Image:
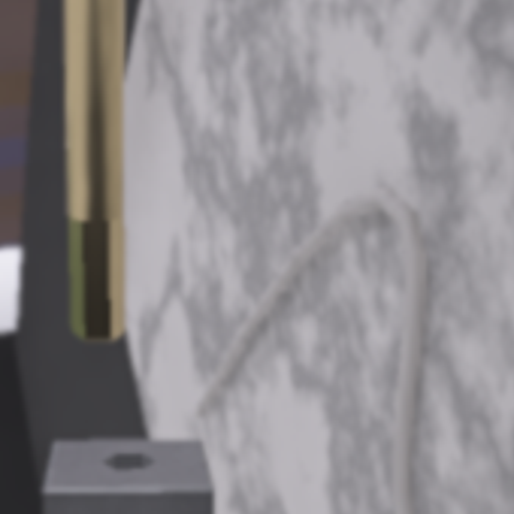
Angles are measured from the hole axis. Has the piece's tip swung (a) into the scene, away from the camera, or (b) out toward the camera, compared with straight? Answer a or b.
a
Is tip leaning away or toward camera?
away
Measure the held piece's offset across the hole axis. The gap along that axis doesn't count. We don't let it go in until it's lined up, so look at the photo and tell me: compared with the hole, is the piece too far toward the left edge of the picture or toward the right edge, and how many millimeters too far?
Toward the left edge, 2 mm
